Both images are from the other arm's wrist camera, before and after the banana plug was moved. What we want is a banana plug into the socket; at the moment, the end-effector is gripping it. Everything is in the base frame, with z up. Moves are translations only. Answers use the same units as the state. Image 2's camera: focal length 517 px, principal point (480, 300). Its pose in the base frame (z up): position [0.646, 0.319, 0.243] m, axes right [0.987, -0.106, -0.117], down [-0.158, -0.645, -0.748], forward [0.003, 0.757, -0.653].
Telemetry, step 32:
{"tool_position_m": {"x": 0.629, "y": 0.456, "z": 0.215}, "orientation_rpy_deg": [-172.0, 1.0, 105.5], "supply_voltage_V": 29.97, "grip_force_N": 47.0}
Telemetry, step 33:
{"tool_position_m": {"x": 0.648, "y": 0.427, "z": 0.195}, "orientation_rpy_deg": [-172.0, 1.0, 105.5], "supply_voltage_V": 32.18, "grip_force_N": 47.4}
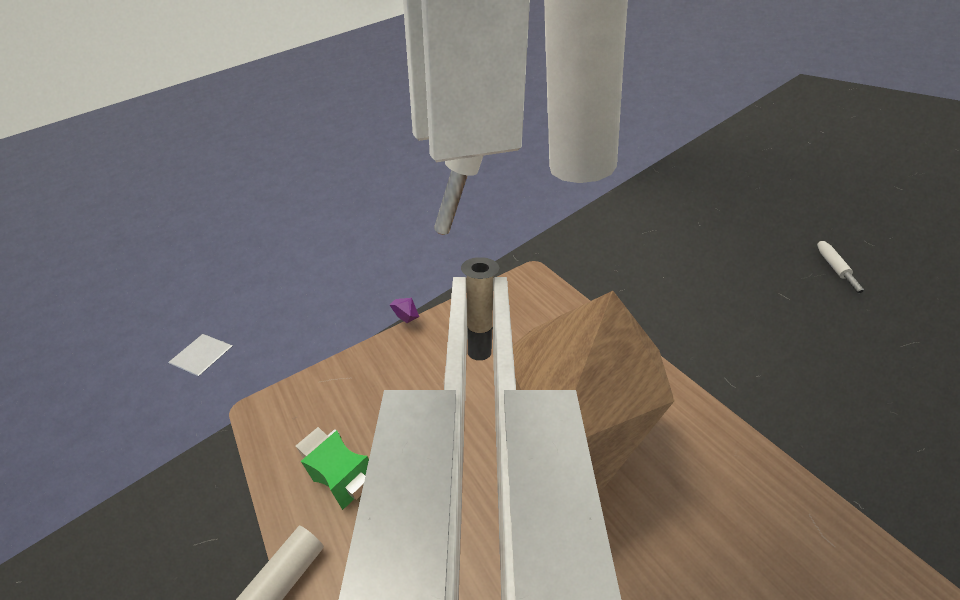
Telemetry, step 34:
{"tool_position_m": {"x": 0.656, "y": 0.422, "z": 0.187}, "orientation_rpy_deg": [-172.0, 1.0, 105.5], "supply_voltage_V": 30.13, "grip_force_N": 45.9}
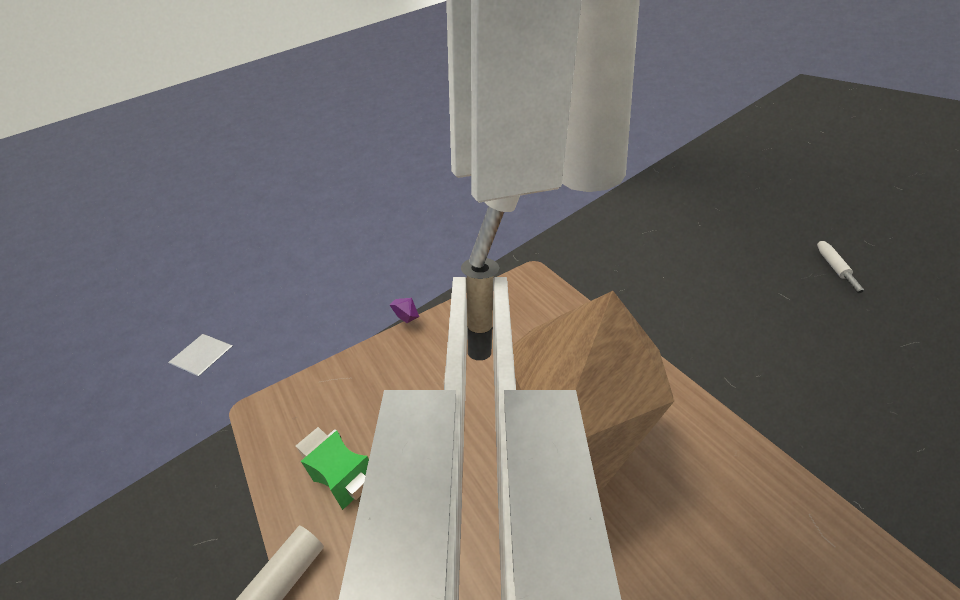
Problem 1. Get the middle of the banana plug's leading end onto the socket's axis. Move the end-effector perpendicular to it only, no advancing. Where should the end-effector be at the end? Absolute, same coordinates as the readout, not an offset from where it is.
{"x": 0.657, "y": 0.423, "z": 0.187}
